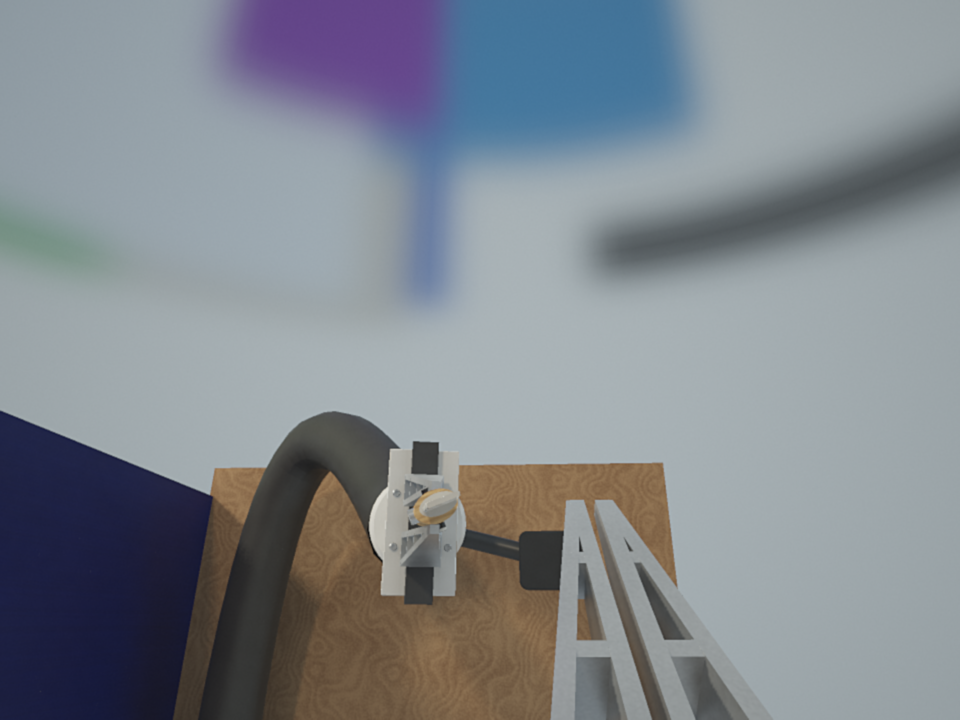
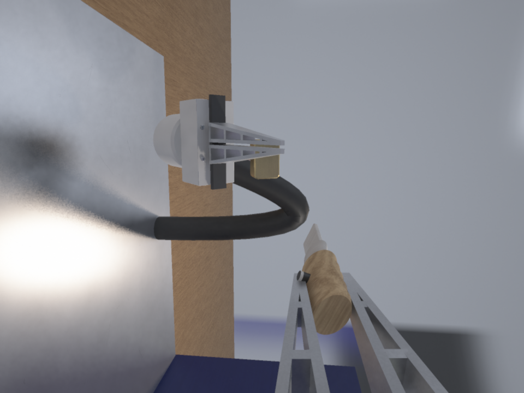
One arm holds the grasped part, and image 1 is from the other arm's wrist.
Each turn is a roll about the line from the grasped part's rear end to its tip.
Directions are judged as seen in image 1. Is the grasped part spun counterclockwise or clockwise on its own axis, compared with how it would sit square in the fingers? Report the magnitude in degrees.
23° counterclockwise

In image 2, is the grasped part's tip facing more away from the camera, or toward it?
away

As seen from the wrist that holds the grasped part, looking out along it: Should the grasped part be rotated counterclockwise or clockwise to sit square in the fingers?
counterclockwise
